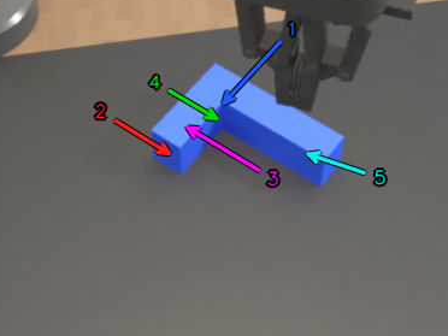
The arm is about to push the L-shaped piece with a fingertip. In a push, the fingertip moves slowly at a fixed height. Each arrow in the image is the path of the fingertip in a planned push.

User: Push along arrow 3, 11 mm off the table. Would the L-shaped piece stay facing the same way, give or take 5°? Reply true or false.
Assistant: false
